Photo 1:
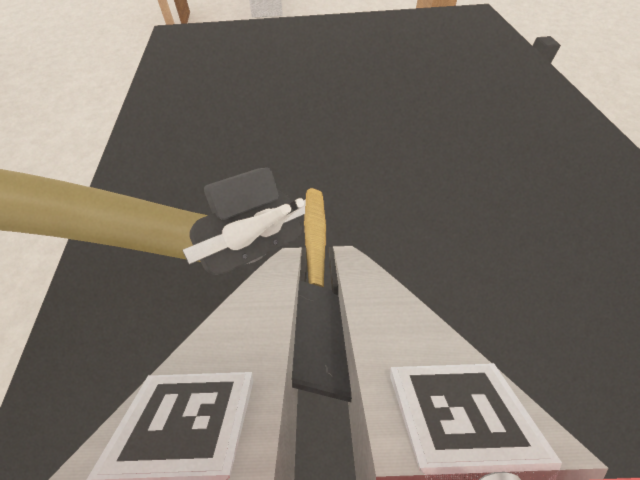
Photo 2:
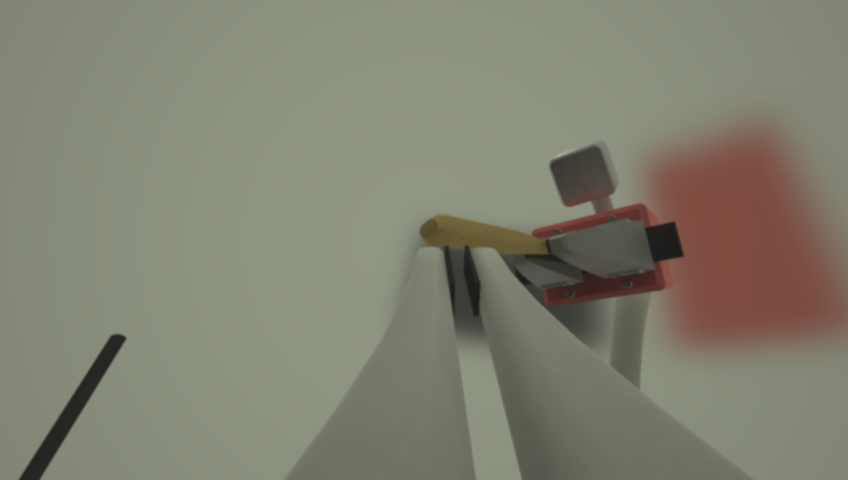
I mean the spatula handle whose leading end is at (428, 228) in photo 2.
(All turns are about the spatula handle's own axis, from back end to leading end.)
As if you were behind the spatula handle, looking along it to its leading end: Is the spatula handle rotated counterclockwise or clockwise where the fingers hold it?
Clockwise
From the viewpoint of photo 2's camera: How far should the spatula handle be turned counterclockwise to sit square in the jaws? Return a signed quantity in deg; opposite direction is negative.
-21
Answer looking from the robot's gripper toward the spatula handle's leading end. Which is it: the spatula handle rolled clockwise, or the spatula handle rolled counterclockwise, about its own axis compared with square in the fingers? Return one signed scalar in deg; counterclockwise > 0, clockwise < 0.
-21
